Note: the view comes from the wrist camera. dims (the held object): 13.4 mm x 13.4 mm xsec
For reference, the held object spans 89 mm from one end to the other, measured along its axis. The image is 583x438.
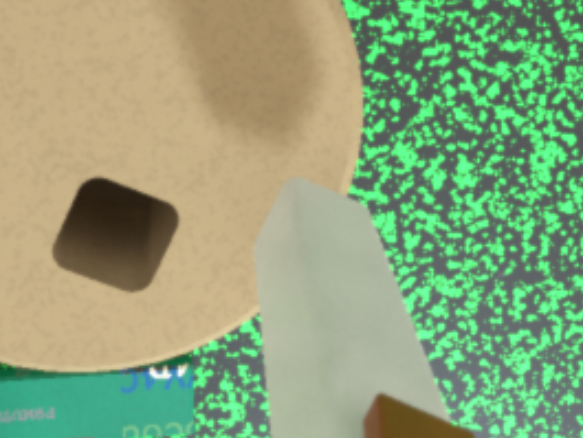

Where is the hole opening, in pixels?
[116, 235]

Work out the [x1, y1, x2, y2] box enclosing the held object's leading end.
[248, 172, 375, 290]

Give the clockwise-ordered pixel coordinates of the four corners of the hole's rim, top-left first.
[86, 170], [186, 209], [144, 298], [45, 262]

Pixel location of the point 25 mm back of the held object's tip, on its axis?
[329, 306]

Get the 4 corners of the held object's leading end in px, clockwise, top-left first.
[288, 172], [375, 209], [334, 290], [248, 256]

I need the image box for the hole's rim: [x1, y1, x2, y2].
[45, 170, 186, 298]

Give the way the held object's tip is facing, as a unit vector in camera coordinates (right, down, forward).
[-0.14, -0.28, 0.95]

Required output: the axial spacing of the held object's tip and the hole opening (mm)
10.0

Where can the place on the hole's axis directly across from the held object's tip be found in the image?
[113, 263]

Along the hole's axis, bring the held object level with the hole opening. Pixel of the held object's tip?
[303, 207]

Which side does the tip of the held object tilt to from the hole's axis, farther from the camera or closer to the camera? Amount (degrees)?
1 degree farther

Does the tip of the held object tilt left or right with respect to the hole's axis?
Right

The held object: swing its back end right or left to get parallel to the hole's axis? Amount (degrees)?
2 degrees right

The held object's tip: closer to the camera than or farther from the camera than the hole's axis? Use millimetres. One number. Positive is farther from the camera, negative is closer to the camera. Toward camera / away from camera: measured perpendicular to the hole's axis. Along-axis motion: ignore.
-0.4
